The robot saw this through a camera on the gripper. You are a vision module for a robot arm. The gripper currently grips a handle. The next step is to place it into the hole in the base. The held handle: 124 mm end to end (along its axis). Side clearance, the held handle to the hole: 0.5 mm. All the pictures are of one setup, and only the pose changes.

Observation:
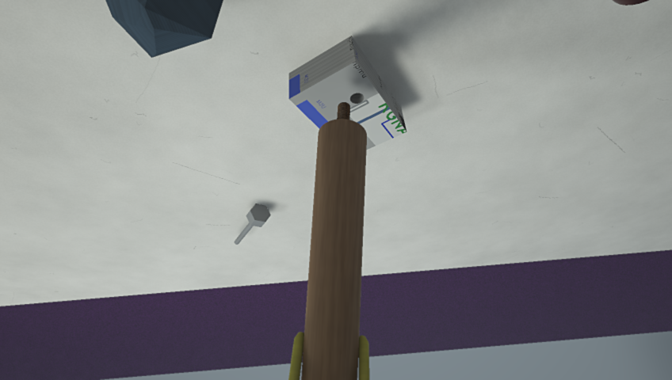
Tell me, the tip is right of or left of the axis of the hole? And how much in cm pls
Left, 0.67 cm
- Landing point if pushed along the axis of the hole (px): [341, 87]

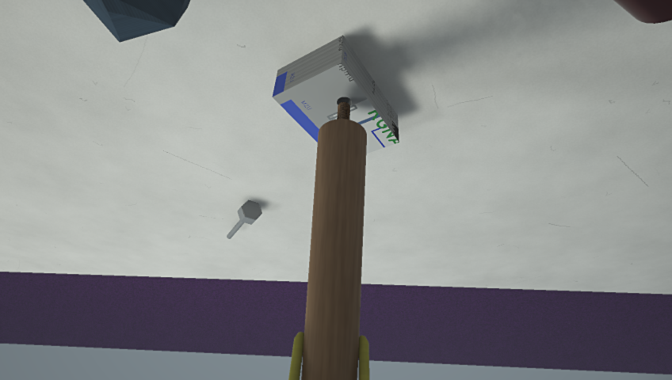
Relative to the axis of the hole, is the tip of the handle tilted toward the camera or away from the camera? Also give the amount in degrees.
0.0°
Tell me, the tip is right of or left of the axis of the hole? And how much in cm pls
0.00 cm
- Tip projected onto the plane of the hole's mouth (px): [344, 102]

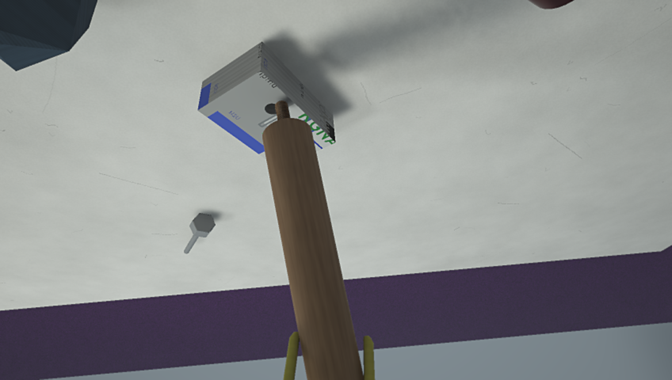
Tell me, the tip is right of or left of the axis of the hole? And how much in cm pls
Right, 0.40 cm
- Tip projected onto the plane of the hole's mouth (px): [281, 102]

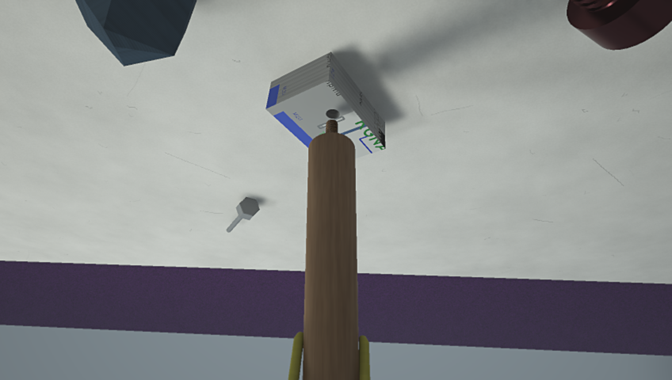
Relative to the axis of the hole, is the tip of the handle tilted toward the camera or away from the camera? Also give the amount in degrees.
Away, 8.9°
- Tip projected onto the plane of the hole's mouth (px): [332, 111]

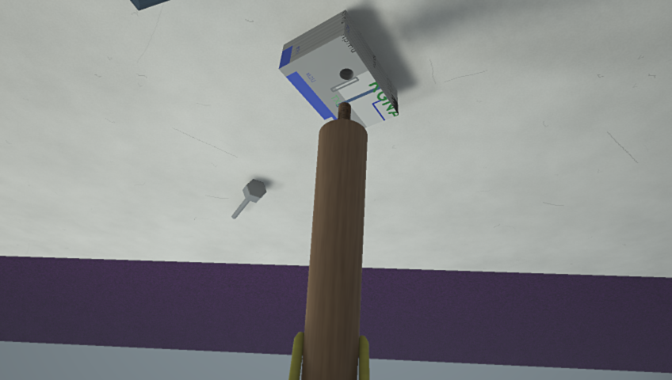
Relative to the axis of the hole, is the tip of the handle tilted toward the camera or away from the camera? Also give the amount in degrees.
0.0°
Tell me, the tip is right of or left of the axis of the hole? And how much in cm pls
0.00 cm
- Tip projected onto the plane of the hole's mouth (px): [346, 74]

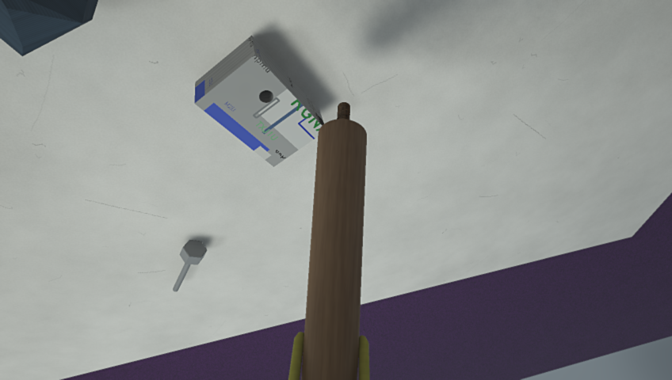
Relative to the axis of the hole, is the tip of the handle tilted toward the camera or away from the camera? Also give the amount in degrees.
Toward, 6.3°
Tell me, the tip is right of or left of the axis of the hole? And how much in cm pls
Right, 3.40 cm
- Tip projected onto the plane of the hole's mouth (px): [334, 83]

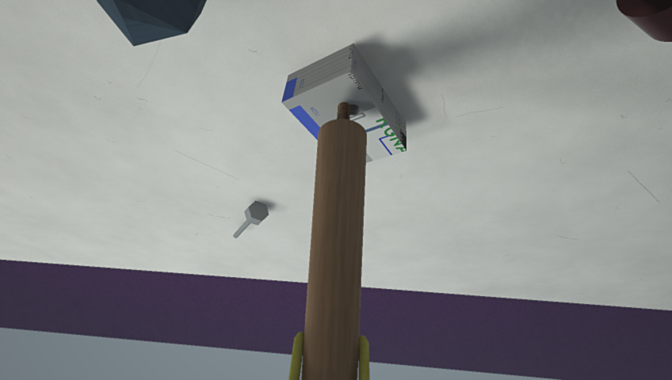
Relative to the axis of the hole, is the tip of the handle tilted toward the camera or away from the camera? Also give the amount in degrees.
Away, 0.1°
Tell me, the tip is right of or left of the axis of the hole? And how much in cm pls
Left, 0.42 cm
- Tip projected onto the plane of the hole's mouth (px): [344, 105]
